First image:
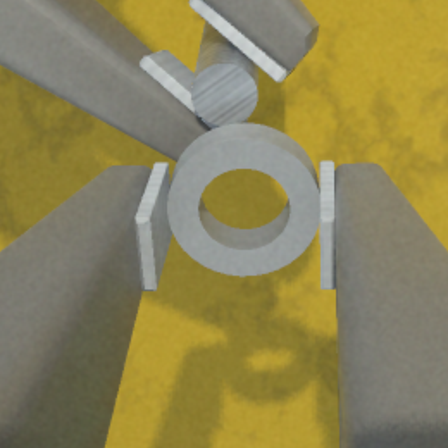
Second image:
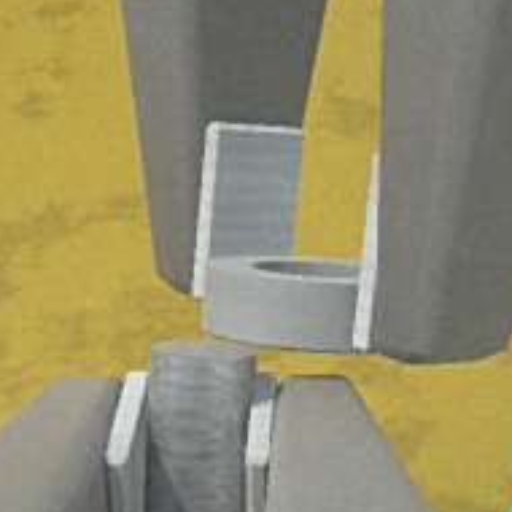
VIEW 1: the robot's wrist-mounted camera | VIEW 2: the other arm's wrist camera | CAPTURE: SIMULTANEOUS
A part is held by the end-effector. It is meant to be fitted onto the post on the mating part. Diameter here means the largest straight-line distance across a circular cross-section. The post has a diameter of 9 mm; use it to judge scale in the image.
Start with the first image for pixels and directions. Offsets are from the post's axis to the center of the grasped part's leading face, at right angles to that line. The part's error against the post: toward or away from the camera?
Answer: Away
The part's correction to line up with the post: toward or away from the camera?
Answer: Toward
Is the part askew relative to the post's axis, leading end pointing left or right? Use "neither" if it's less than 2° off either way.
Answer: neither
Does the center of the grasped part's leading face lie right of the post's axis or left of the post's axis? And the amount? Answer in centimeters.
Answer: Right, 0.4 cm
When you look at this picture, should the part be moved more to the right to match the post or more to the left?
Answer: left
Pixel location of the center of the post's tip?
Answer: [224, 95]
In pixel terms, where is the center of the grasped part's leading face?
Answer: [245, 190]
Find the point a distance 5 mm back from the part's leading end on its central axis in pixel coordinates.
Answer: [244, 206]
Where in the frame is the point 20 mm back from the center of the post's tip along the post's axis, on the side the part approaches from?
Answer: [217, 155]
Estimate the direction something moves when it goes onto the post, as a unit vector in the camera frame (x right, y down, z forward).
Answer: [-0.04, -0.42, 0.91]
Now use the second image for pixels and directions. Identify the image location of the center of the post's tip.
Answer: [204, 349]
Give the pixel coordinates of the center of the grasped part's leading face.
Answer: [315, 334]
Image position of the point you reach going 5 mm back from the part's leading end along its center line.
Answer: [318, 280]
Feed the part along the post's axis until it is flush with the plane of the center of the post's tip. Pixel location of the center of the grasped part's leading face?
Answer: [315, 336]
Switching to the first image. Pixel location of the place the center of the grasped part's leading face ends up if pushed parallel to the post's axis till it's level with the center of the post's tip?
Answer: [245, 190]
